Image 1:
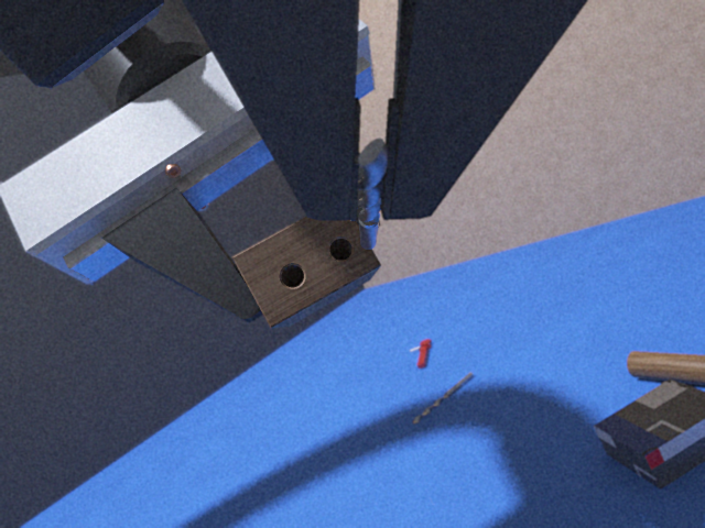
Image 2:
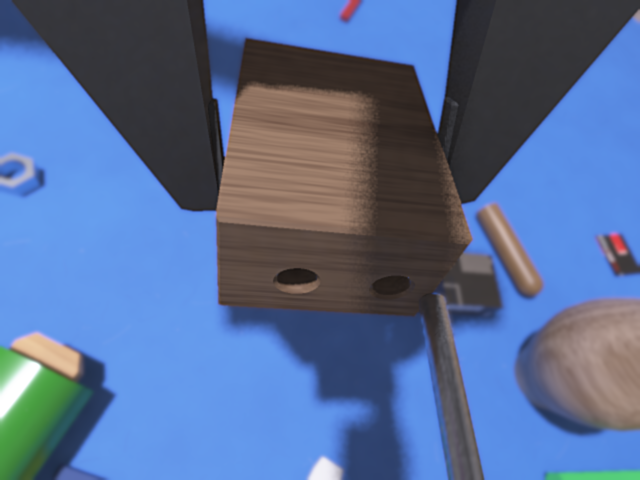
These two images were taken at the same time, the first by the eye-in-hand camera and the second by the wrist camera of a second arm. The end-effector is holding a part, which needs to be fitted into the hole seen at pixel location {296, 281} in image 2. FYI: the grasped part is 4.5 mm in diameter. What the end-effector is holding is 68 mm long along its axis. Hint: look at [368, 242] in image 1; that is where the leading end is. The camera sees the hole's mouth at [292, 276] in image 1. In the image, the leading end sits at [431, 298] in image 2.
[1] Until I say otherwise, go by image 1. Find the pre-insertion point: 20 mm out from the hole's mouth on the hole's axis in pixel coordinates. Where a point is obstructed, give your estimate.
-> [283, 267]
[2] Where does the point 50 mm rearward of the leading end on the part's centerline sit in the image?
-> [369, 191]
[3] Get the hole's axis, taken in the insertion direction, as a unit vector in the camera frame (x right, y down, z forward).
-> [-0.03, 0.13, 0.99]
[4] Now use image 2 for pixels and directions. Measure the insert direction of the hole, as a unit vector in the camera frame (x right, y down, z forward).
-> [-0.03, -0.79, 0.62]
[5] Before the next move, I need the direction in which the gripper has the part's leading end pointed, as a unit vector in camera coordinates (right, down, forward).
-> [0.01, -0.77, 0.64]
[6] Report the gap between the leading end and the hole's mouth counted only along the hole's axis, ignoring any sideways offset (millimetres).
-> 0.3 mm
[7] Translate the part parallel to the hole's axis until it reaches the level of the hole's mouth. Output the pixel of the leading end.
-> [431, 297]
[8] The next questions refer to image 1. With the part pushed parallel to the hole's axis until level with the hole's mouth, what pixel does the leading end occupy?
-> [368, 242]
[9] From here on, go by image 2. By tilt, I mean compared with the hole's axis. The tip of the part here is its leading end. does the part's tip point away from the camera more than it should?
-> yes
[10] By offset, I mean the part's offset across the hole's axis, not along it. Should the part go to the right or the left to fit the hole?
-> It should go to the left.
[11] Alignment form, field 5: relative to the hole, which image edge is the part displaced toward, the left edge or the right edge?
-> Right edge
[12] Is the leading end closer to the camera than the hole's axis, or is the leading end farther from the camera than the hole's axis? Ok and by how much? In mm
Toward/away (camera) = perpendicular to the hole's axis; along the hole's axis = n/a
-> farther, 9.4 mm
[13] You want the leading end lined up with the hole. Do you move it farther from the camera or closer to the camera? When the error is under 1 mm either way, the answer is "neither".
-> closer
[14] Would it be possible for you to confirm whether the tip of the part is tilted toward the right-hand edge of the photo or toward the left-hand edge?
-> It is tilted toward the right-hand edge.
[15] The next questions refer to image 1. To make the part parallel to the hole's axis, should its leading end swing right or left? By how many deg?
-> left, 3.2°
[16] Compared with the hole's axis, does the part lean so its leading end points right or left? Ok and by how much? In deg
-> right, 3.2°
